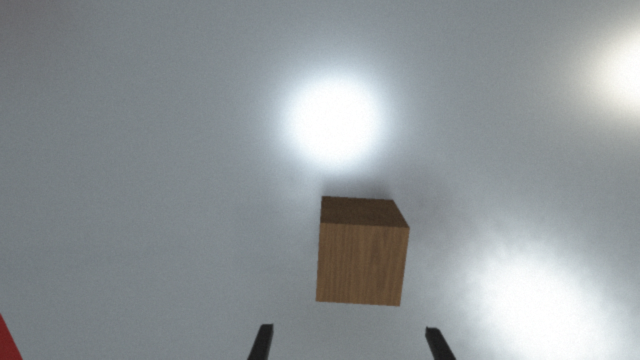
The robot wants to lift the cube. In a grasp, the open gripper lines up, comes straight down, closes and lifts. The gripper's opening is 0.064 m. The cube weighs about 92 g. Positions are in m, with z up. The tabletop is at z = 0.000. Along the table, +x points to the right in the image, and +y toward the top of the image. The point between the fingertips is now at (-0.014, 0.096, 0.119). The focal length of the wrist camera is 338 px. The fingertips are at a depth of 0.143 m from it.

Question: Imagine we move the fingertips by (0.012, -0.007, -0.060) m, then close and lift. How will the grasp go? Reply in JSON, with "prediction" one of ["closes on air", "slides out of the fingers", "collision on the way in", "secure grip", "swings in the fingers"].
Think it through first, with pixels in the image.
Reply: Open fingertips: (309, 269) and (416, 271)
Their height above the table: 0.059 m
Way in: clear.
Between the pads: nothing. They close 0.005 m short of it.
Answer: {"prediction": "closes on air"}

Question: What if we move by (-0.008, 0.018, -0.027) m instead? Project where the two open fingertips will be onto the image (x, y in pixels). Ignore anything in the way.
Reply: (265, 258) and (397, 260)

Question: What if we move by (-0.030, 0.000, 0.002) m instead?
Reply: (201, 330) and (353, 334)

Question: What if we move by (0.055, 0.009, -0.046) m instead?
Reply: (386, 257) and (505, 259)

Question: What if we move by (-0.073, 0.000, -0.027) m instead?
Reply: (138, 289) and (264, 292)
